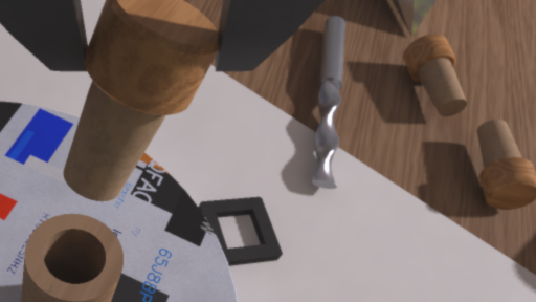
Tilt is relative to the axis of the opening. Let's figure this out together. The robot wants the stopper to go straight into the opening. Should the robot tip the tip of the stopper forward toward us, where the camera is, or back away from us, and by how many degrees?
Back away from us, 16.4 degrees.
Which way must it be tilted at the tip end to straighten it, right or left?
right
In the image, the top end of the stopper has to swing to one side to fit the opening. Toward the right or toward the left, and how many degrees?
Toward the left, 9.6°
